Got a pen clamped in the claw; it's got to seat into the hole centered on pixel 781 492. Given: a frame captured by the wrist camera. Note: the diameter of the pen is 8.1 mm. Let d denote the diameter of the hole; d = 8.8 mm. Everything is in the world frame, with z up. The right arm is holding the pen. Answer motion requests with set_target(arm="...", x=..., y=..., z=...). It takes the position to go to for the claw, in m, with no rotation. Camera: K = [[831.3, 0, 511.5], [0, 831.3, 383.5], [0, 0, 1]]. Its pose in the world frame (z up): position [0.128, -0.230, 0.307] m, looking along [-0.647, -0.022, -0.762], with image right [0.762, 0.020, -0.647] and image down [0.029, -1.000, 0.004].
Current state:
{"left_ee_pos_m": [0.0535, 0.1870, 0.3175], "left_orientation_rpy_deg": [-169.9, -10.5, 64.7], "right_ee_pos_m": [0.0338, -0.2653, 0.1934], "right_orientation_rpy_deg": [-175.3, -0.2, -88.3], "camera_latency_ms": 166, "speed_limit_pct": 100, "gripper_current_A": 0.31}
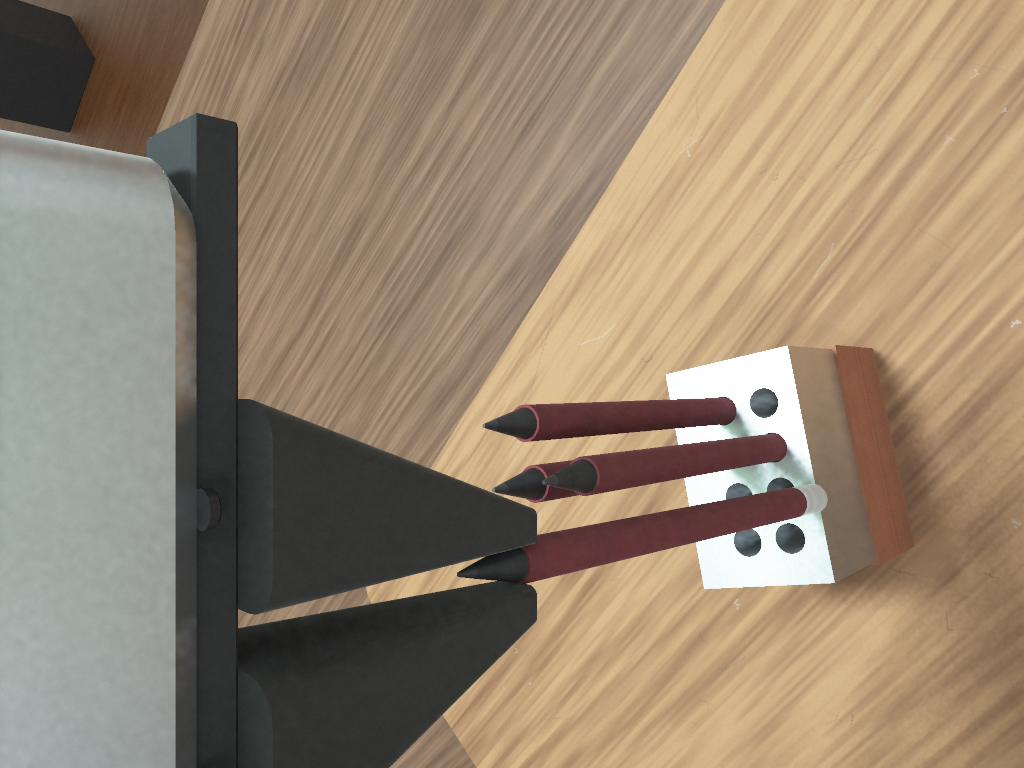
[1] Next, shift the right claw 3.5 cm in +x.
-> set_target(arm="right", x=0.0688, y=-0.2653, z=0.1934)

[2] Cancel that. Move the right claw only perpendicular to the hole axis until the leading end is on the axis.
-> set_target(arm="right", x=0.0233, y=-0.2652, z=0.1934)
